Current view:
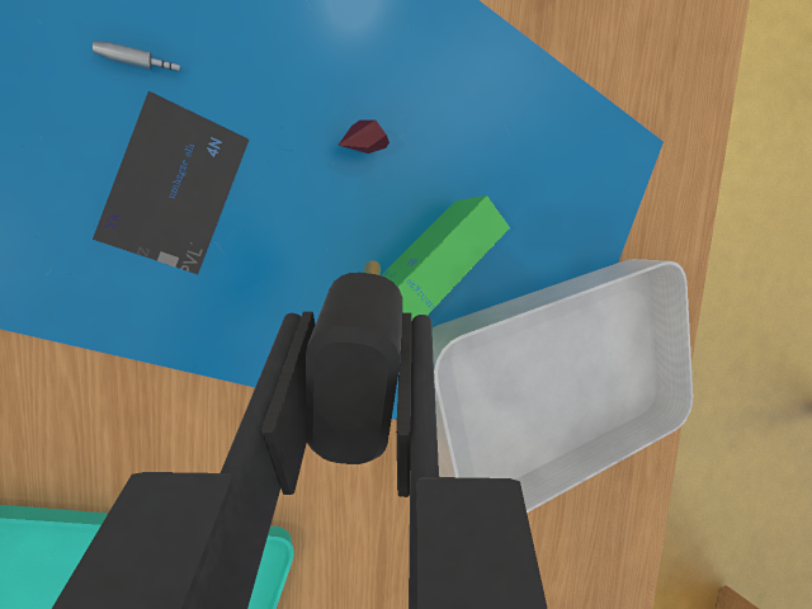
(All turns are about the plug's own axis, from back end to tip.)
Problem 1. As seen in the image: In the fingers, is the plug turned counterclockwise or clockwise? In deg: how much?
clockwise, 7.1°
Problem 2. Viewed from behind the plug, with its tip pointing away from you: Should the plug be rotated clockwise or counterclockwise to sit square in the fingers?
counterclockwise
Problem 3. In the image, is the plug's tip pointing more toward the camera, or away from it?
away
